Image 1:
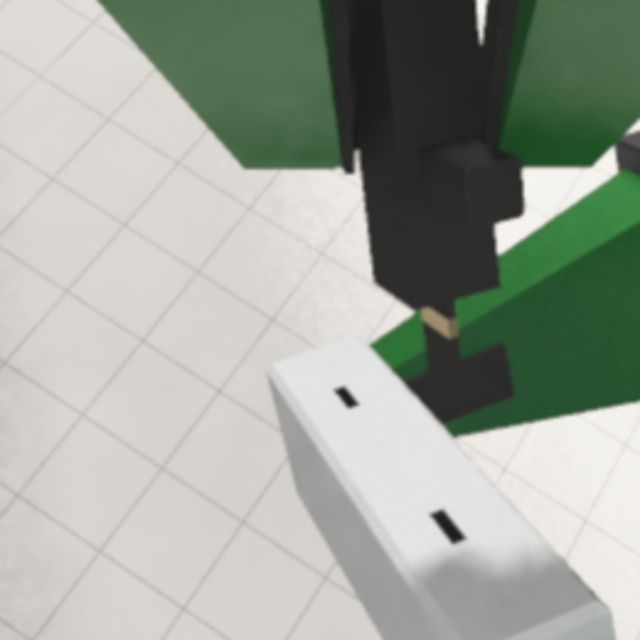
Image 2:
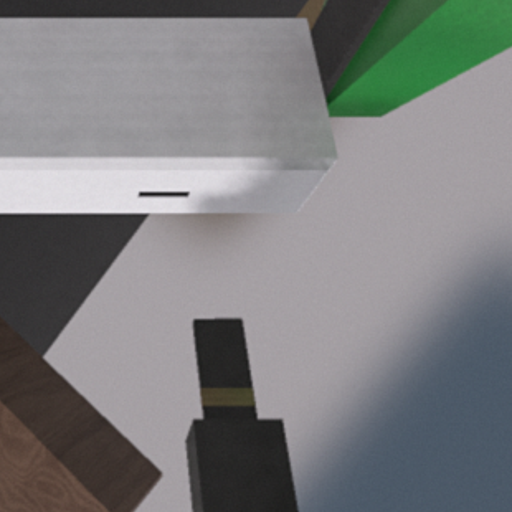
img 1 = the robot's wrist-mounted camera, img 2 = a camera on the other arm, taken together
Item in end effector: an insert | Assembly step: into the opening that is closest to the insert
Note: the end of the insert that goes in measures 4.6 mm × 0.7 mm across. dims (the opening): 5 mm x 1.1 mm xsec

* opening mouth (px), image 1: (447, 526)
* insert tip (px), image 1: (447, 404)
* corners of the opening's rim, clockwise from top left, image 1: (431, 514), (442, 509), (464, 538), (453, 543)
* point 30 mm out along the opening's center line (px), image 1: (381, 202)
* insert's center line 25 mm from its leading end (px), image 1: (416, 94)
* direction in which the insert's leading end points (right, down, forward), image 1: [0.10, 0.95, 0.31]
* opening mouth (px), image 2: (163, 194)
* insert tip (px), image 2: (217, 319)
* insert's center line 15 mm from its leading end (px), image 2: (239, 490)
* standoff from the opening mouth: 13.5 mm
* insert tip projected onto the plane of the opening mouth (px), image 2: (201, 190)
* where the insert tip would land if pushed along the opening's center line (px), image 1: (475, 544)
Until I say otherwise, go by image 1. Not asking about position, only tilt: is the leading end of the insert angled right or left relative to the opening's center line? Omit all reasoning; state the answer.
left
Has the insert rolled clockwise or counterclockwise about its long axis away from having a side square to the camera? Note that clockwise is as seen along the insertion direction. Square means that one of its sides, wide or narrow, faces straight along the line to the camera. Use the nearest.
counterclockwise
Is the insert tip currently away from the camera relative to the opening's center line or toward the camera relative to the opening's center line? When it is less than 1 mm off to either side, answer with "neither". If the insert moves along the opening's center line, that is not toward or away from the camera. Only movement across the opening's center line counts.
toward
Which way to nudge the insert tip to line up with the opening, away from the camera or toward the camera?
away
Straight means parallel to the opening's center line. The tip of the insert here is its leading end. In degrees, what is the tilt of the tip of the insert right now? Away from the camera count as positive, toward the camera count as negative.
-2°
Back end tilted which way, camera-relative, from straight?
Away from the camera.
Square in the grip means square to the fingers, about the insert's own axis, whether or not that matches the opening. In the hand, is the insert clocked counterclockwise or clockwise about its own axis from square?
counterclockwise
